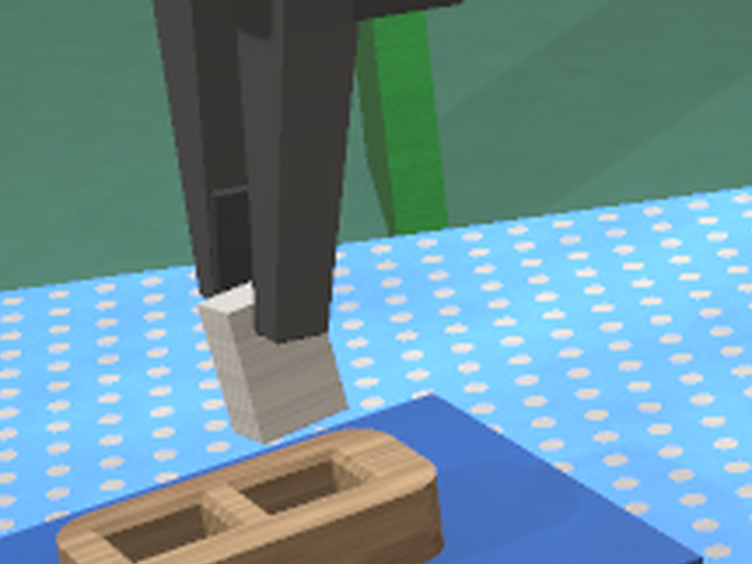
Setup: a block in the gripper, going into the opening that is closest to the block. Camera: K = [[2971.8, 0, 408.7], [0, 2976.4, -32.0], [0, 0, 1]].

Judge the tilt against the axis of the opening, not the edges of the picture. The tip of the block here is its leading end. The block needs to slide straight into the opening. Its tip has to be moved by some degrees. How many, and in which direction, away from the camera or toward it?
6 degrees, away from the camera.
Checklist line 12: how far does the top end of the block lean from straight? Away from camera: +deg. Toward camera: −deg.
6°
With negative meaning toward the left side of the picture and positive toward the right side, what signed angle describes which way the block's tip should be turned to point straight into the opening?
-8°
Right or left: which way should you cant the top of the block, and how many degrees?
Right, 8 degrees
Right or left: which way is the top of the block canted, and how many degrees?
Left, 8 degrees
